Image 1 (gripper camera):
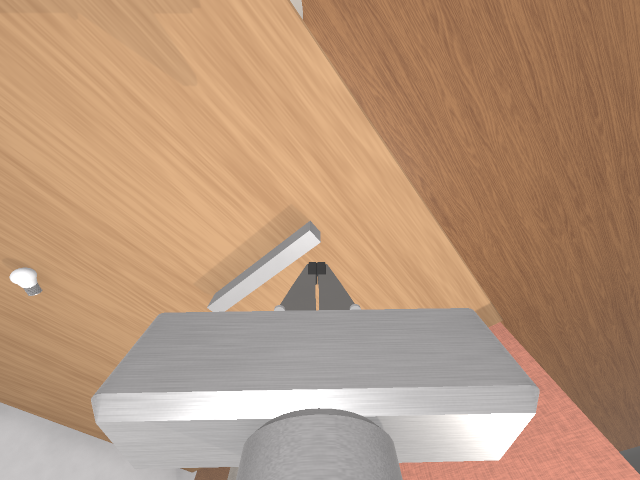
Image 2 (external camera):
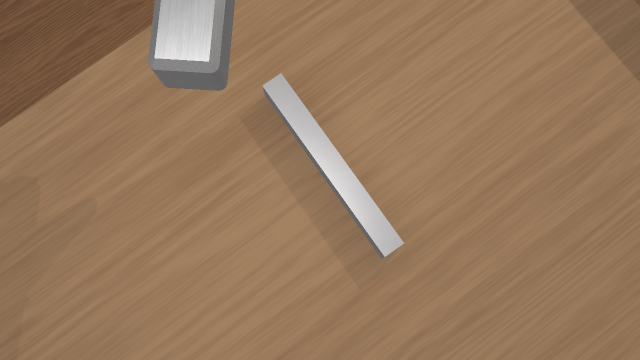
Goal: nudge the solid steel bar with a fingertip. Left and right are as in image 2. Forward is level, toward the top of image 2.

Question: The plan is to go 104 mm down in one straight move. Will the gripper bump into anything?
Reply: No
